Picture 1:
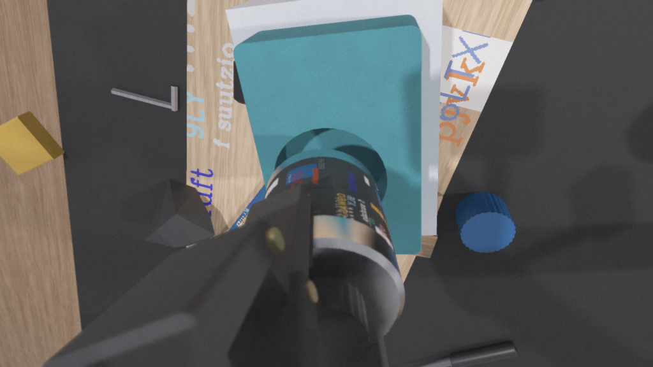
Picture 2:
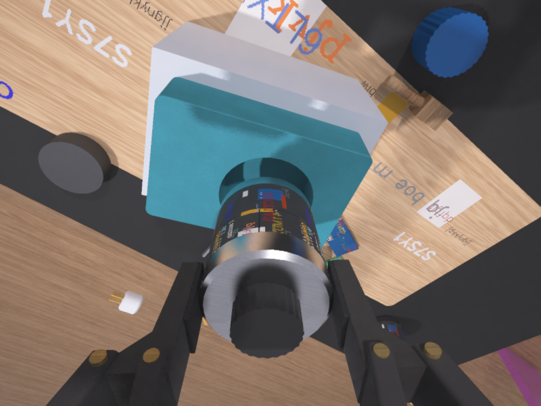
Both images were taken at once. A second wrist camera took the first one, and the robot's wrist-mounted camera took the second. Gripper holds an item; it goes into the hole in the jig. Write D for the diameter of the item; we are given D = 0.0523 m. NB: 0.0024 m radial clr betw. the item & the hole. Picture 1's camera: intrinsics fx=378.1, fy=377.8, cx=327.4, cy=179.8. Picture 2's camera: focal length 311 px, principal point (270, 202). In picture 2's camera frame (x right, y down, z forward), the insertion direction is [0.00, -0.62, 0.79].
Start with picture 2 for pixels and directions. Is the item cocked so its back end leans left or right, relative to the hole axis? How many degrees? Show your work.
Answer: Leading end at (265, 217)
50 mm back along its center line: (266, 278)
If it were straight, that would be at (263, 291)
The difference has a component of 2.3 px right
At about 2.29 px/mm, that's 2.3 / 2.29 = 1.0 mm
Its back end leans asin(1.0 / 50) = 1° that way, so its leading end points left
=> right, 1°
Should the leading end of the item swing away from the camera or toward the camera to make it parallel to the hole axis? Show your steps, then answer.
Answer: Leading end at (265, 217)
50 mm back along its center line: (266, 278)
If it were straight, that would be at (263, 291)
The difference has a component of 11.6 px toward the camera
At about 1.43 px/mm, that's 11.6 / 1.43 = 8.1 mm
Its back end leans asin(8.1 / 50) = 9° that way, so its leading end points away from the camera
=> toward
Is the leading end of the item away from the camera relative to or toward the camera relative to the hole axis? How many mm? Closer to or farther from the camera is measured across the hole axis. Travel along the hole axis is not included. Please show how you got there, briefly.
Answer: Picture 2: leading end at (265, 217), hole at (266, 198)
Picture 1: leading end at (321, 198), hole at (329, 180)
Let g be the gap along the axis, d the offset away from picture 2's camera, and s the offset to the right in picture 2
s ≈ -0.2 mm
In picture 2 it looks 10.6 mm out along the axis: 0.61 g + 0.79 d = 10.6
In picture 1 it looks -1.6 mm across the axis (right is positive): -0.82 d + 0.57 s = -1.6
Solving: g = 15.0 mm, d = 1.8 mm
=> away, 1.8 mm
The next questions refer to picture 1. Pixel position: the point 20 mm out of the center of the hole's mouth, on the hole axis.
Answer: (324, 203)
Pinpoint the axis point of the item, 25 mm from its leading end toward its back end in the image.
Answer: (322, 229)
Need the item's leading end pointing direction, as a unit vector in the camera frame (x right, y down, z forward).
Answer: [-0.02, -0.48, 0.88]
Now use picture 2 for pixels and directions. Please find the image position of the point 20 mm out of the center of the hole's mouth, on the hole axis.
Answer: (265, 220)
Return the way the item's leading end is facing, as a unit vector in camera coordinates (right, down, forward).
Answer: [-0.02, -0.48, 0.88]
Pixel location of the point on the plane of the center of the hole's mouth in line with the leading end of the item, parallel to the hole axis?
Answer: (265, 201)
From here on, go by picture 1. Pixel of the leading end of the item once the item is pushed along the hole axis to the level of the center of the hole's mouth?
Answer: (326, 181)
